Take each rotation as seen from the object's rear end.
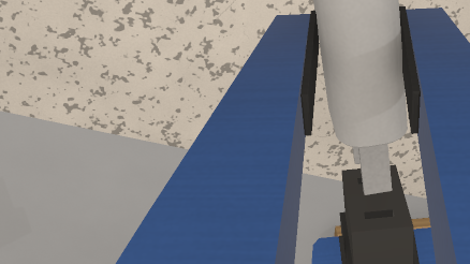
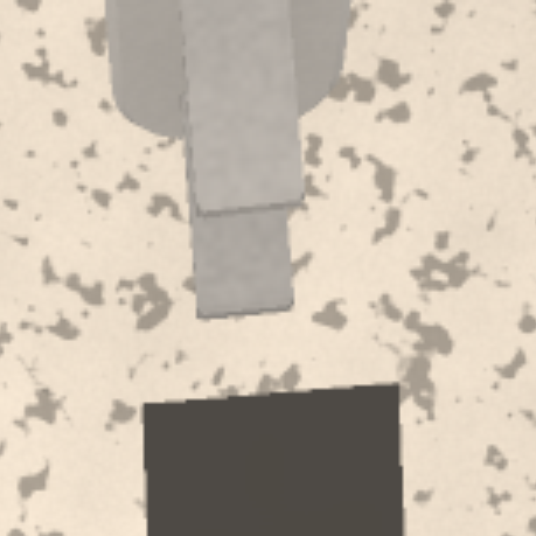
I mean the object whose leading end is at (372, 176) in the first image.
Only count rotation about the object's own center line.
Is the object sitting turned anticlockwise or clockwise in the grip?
anticlockwise
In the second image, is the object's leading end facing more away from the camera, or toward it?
toward
